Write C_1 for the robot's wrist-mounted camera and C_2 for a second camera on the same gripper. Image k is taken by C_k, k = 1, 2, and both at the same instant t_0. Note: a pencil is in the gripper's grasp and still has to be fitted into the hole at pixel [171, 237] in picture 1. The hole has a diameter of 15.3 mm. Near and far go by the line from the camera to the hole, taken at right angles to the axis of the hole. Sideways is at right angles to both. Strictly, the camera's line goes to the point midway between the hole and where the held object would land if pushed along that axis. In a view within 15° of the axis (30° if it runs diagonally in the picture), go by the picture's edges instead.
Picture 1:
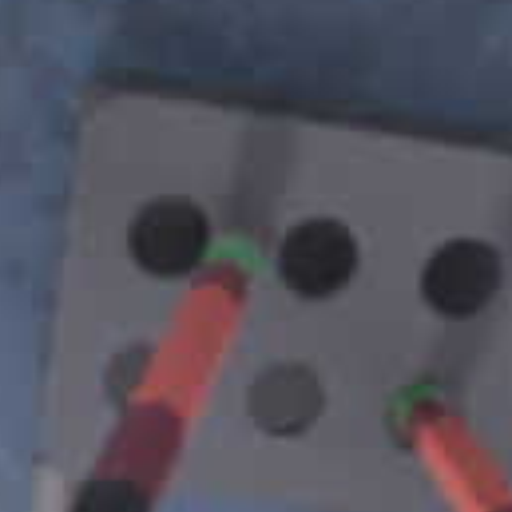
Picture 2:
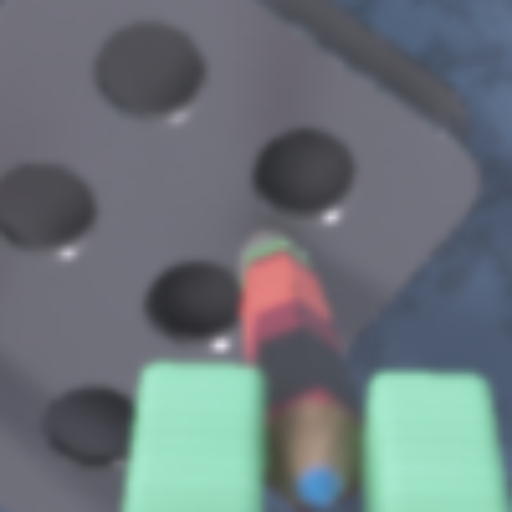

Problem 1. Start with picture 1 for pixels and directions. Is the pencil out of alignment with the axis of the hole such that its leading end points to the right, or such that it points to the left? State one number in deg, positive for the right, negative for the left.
21
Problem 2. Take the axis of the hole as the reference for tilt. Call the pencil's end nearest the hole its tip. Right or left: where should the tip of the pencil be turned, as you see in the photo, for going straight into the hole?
left
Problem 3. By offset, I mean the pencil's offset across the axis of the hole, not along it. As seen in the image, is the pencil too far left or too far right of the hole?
Too far right
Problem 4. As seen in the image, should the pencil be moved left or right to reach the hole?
Left
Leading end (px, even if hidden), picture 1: [249, 230]
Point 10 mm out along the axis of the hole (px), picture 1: [178, 252]
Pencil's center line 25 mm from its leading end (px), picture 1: [221, 289]
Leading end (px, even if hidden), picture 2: [273, 262]
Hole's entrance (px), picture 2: [305, 177]
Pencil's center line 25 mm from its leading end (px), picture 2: [278, 284]
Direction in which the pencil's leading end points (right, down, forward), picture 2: [-0.15, -0.09, 0.98]
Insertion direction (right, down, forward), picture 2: [-0.11, -0.45, 0.89]
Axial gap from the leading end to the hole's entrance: 2.8 mm
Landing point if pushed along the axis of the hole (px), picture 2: [273, 253]
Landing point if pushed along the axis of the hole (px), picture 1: [247, 226]
